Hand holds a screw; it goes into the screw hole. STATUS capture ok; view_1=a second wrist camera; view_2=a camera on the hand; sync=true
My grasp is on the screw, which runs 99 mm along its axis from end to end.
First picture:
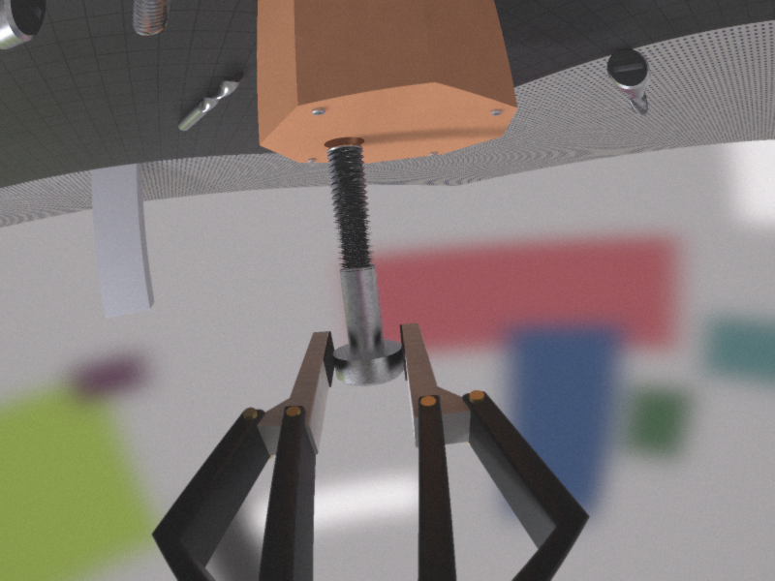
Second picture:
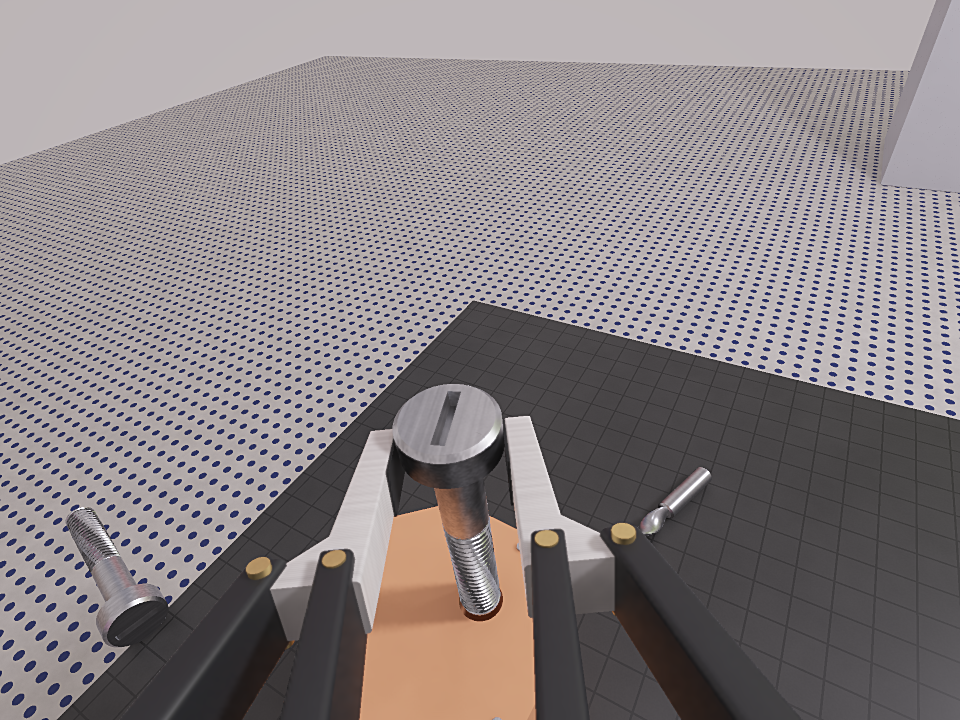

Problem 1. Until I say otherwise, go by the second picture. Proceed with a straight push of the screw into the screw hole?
Yes. It's lined up and straight, so guide it straight in.

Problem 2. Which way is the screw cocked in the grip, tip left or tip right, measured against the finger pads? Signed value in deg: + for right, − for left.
0

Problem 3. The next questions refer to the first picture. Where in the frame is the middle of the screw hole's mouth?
[344, 142]

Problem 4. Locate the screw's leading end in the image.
[344, 148]

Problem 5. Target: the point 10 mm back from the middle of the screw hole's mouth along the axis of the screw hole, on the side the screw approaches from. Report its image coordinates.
[346, 165]

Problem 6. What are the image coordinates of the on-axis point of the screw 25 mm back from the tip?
[350, 205]

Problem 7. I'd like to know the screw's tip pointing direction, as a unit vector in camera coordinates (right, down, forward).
[-0.11, -0.98, -0.14]

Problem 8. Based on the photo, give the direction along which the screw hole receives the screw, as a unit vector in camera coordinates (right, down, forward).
[-0.10, -0.99, -0.14]

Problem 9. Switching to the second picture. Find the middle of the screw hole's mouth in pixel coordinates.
[480, 599]

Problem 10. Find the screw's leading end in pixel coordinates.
[480, 596]

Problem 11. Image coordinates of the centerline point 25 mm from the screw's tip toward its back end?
[473, 561]

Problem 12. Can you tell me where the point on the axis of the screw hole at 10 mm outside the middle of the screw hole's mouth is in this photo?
[478, 586]

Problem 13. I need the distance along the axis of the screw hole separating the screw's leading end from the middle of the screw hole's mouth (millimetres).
3

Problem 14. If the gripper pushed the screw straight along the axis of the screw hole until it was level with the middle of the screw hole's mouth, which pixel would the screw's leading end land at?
[481, 599]

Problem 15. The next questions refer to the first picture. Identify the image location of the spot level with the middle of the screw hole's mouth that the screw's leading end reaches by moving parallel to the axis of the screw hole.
[344, 142]
